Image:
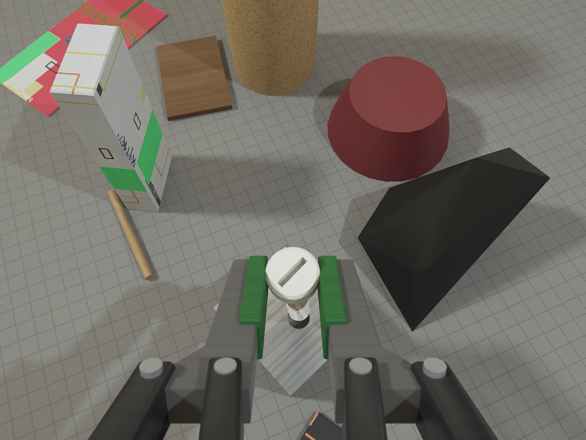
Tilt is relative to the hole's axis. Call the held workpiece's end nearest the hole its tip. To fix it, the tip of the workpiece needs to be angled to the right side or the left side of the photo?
It needs to be angled to the left side.
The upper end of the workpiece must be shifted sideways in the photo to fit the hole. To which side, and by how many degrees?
Right, 2°
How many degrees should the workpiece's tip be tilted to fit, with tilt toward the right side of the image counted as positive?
-2°
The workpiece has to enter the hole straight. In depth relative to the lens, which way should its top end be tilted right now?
Away from the lens
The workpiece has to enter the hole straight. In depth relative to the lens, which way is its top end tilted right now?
Toward the lens
